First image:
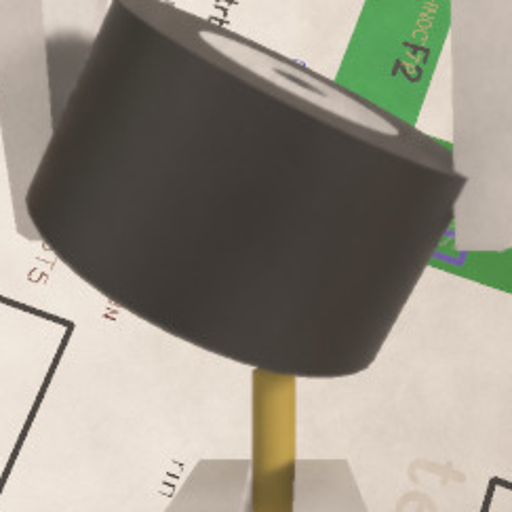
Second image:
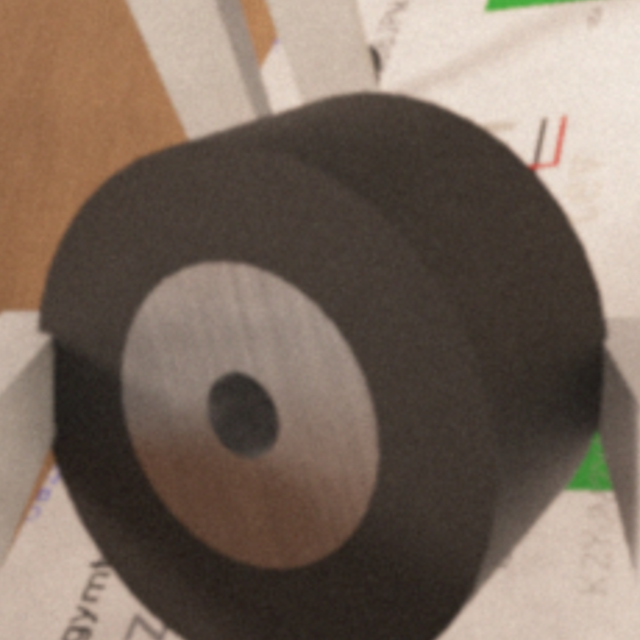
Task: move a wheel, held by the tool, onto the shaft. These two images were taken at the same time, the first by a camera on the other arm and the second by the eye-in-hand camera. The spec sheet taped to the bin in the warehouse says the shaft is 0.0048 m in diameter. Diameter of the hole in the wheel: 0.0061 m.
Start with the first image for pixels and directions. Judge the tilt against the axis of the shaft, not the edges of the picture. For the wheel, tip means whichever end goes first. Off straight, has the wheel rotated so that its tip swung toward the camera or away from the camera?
Away from the camera
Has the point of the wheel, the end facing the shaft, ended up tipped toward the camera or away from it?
Away from it
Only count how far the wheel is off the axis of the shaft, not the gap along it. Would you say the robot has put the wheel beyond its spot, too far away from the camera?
No
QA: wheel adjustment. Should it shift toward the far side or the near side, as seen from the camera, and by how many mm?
Far side, 5 mm
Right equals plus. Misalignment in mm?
-7 mm
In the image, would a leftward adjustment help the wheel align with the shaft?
No
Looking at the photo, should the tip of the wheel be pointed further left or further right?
It should be pointed further right.
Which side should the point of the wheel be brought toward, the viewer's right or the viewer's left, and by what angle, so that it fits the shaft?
The viewer's right, 26°
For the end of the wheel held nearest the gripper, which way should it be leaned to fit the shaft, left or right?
left
